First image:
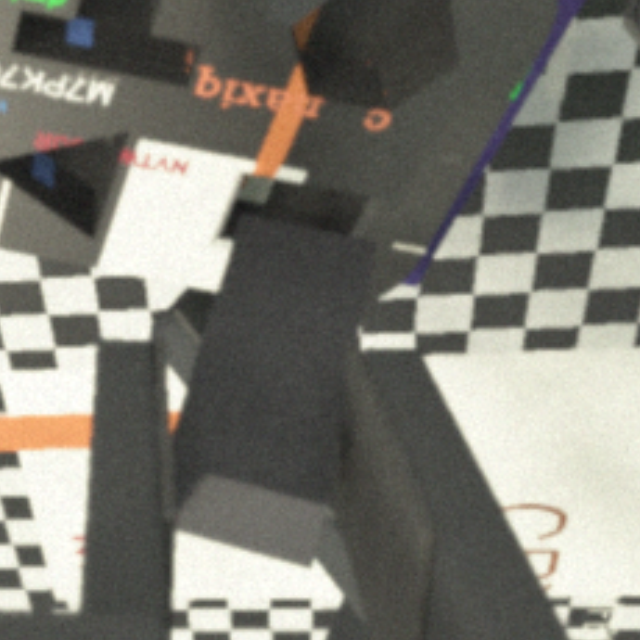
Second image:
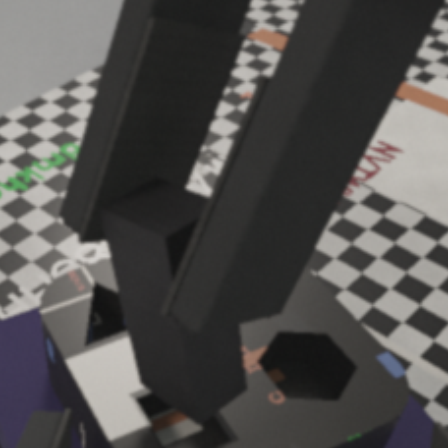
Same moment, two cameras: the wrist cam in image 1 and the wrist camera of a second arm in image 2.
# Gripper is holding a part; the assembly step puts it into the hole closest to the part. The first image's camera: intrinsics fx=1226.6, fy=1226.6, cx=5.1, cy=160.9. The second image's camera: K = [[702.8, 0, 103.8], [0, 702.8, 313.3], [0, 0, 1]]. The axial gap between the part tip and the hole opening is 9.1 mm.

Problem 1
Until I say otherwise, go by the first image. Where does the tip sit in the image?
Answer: (303, 261)
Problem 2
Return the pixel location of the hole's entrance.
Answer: (292, 223)
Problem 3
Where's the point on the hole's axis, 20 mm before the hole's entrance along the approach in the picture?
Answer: (307, 332)
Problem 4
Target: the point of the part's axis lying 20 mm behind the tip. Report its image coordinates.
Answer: (273, 377)
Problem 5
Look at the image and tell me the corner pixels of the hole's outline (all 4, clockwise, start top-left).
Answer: (245, 177), (371, 201), (337, 266), (217, 243)
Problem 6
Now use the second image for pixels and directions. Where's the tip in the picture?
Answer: (192, 386)
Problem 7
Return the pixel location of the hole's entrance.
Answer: (182, 416)
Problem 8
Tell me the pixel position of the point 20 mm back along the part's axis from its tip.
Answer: (177, 304)
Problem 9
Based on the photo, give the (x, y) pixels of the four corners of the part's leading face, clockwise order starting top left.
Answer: (139, 383), (186, 352), (247, 389), (198, 426)
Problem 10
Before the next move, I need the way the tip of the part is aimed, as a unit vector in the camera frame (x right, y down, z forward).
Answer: [0.20, 0.79, 0.57]
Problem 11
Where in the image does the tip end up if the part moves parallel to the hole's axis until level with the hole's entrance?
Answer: (189, 413)
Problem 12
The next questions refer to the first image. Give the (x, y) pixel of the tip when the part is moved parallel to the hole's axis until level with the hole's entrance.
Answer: (296, 214)
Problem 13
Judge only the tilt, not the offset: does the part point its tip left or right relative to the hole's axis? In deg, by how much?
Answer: 15.3 degrees right
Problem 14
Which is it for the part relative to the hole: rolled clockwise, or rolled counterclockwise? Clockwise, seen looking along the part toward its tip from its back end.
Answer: counterclockwise
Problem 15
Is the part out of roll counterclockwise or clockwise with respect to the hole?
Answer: counterclockwise
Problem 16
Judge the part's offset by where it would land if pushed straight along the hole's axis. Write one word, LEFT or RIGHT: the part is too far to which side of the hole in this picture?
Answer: RIGHT
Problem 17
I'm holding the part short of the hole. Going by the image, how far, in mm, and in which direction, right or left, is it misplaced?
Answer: 0.7 mm, right
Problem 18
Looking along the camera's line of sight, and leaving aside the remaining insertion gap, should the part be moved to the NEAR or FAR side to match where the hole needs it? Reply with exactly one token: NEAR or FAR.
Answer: FAR
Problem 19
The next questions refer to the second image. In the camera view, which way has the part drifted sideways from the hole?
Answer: To the right
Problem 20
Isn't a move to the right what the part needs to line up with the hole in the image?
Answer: No
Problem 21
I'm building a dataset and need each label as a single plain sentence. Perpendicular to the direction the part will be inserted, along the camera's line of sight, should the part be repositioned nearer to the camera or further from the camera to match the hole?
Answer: It should be repositioned nearer to the camera.
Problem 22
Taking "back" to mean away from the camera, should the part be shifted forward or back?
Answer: forward
